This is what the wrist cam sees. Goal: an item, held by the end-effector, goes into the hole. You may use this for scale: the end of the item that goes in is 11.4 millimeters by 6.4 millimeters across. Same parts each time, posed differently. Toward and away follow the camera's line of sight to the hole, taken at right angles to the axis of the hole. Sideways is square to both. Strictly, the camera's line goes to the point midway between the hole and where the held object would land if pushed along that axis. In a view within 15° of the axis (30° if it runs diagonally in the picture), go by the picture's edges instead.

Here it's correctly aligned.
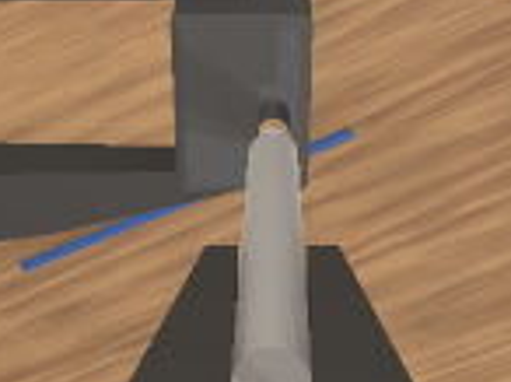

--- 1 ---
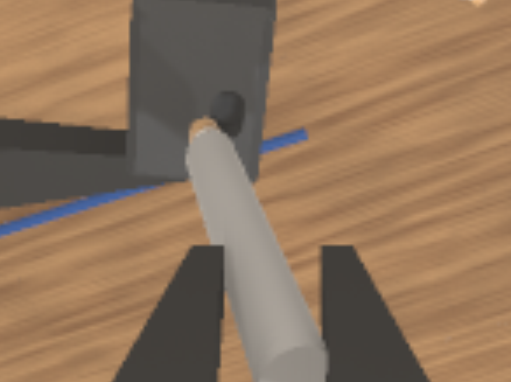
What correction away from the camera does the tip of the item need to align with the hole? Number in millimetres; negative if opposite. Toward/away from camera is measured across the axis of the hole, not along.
-2.6
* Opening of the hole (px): (227, 115)

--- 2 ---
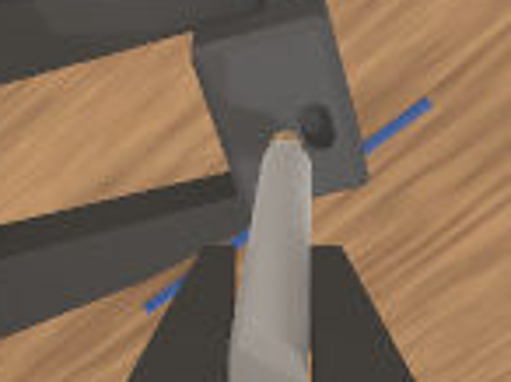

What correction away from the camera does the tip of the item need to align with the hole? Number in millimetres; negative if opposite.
-2.2
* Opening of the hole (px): (317, 127)

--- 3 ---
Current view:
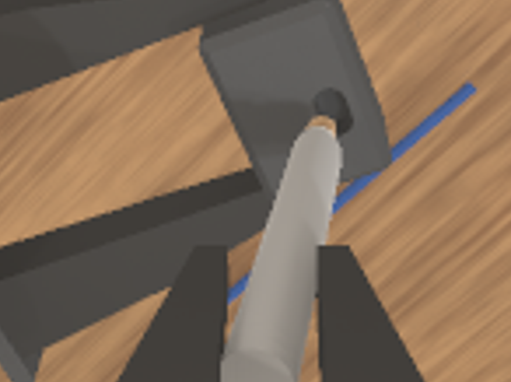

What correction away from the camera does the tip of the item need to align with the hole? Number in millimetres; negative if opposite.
-2.9
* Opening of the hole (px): (333, 112)

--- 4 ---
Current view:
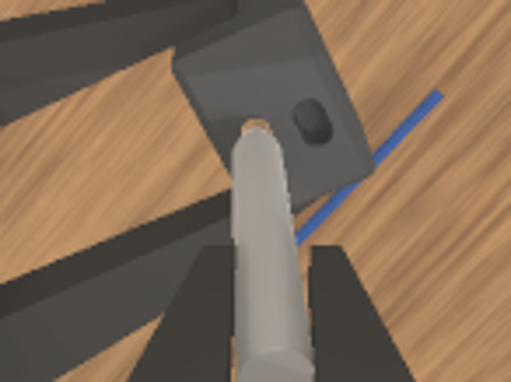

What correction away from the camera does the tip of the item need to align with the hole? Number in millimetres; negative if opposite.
-1.3
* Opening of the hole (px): (313, 123)

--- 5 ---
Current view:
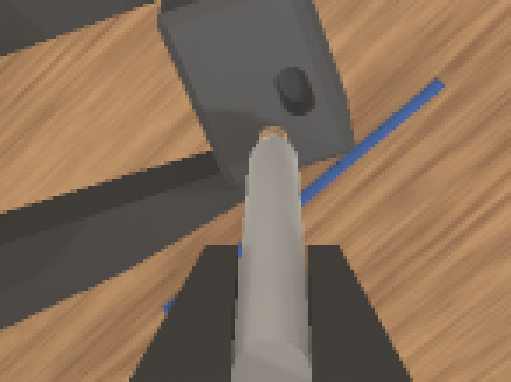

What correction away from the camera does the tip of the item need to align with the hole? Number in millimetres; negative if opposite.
-12.7
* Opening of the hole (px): (294, 92)

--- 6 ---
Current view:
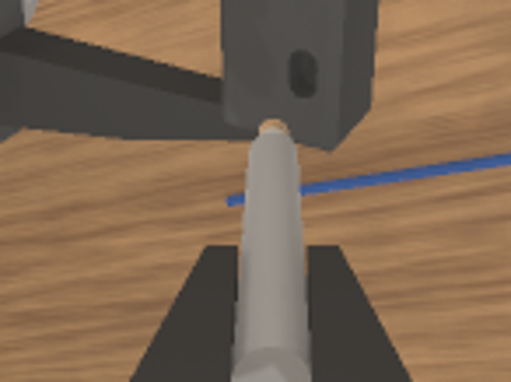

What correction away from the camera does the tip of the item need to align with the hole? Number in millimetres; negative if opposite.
-7.1
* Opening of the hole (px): (302, 75)

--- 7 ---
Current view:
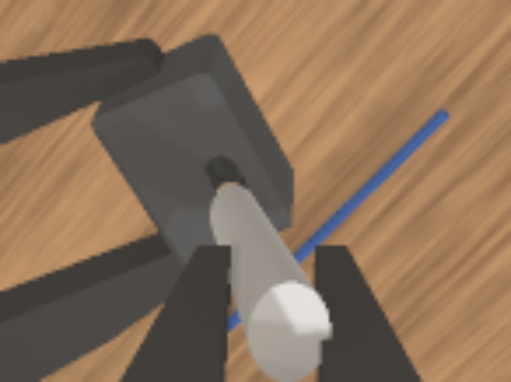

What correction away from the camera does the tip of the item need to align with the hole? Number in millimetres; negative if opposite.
-2.3
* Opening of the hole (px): (226, 179)
